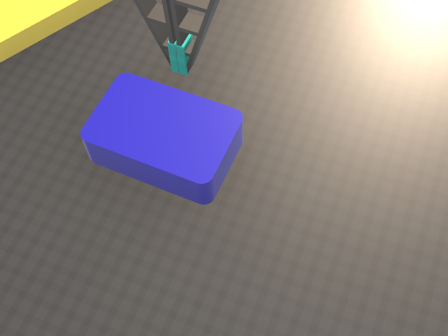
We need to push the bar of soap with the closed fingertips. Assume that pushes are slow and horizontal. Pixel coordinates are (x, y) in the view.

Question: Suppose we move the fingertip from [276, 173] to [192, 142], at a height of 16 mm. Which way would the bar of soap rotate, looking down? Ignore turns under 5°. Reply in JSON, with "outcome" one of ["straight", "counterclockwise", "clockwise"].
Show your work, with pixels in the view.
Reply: In the view, it goes mostly left.
The center of mass is at [164, 136].
The push's line passes through the center of mass.
Pushing left, through the center of mass, slides it with almost no turn.
Answer: {"outcome": "straight"}
